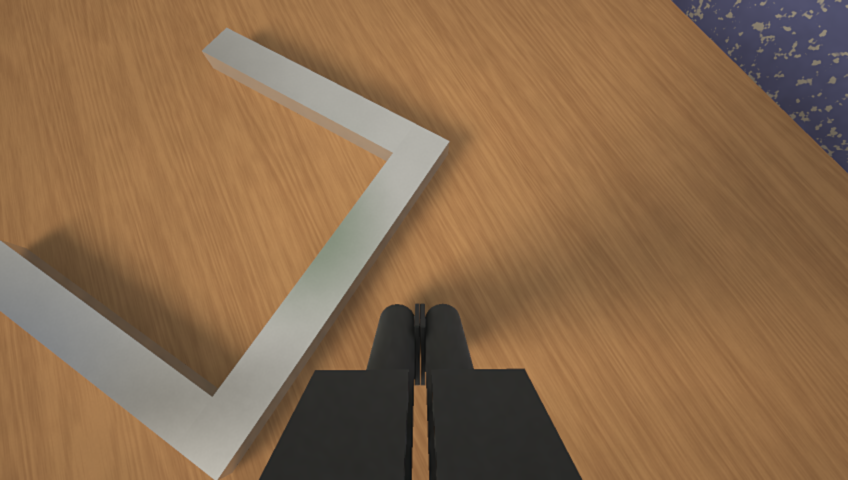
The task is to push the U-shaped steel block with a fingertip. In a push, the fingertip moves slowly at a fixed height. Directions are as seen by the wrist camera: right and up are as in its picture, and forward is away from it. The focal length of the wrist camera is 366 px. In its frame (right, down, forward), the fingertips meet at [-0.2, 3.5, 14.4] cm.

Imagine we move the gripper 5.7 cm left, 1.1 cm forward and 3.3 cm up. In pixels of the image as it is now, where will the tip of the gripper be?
[286, 245]

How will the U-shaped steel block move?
It slides along with almost no turn.
